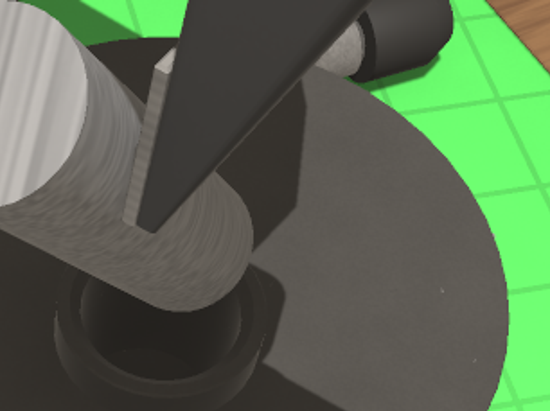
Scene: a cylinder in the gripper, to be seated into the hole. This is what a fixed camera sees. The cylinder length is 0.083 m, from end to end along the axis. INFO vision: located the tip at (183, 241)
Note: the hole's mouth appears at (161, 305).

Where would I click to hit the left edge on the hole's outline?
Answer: (82, 290)

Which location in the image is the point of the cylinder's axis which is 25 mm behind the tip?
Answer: (140, 211)

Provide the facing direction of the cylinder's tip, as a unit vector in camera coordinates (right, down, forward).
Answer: [0.36, 0.06, 0.93]

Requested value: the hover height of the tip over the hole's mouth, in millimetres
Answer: 13.4 mm

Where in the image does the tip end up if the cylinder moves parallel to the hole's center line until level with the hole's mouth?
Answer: (175, 285)

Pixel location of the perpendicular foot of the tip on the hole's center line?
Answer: (169, 262)

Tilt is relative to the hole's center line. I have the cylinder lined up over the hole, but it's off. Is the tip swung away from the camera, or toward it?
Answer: Away from the camera.

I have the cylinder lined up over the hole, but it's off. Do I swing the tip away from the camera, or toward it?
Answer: Toward the camera.

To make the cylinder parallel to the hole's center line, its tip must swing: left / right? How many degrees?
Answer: left, 18°

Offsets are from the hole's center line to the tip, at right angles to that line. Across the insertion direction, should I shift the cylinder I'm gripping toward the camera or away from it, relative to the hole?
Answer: I should shift it toward the camera.

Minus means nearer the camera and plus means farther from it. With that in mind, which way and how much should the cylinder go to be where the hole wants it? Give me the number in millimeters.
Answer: -4.9 mm

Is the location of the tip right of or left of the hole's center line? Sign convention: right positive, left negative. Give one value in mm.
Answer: +1.8
